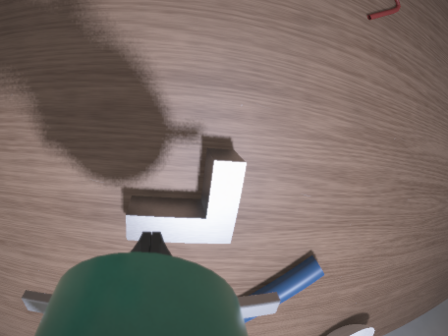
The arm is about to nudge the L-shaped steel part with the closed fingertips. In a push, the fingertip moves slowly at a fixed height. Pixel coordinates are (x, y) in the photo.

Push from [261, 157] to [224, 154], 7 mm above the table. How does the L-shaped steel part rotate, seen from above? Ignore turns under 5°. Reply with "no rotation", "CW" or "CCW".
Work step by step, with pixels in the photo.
In the photo, it goes mostly left.
The center of mass is at [193, 207]. Projected to the push's height, it's at [192, 201].
The push's line passes above the center of mass.
Pushing left, above the center of mass, turns it counterclockwise.
Answer: CCW
